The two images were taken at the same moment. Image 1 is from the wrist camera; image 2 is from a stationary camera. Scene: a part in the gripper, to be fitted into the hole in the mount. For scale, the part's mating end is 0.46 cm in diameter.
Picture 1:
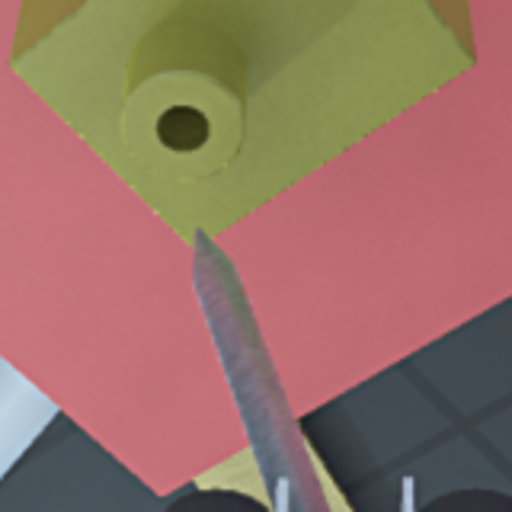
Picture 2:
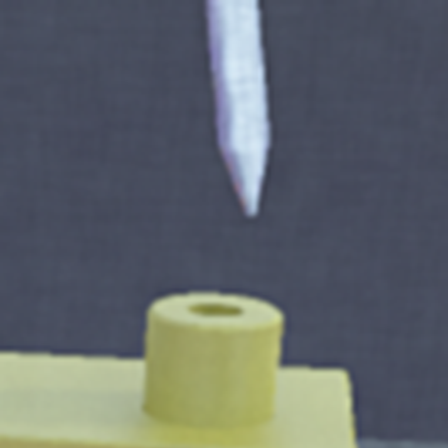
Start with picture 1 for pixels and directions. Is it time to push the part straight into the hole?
No. Tilt the part's rear end 16° left and 3° to the near side, pivoting on its leading end. Move the part 2.2 mm left and 6.3 mm to the near side. Then guide it straight in.
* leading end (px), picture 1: [197, 230]
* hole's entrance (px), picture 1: [182, 129]
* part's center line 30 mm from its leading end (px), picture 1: [277, 445]
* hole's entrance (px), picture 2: [215, 310]
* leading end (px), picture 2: [250, 214]
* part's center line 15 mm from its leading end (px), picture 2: [236, 56]
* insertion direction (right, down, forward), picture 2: [-0.01, 0.92, 0.39]
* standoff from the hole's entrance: 8.0 mm
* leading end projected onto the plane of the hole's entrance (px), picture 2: [244, 296]
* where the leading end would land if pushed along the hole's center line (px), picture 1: [201, 184]
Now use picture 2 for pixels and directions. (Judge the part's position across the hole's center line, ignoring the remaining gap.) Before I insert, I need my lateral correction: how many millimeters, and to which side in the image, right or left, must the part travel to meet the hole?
2.6 mm, left
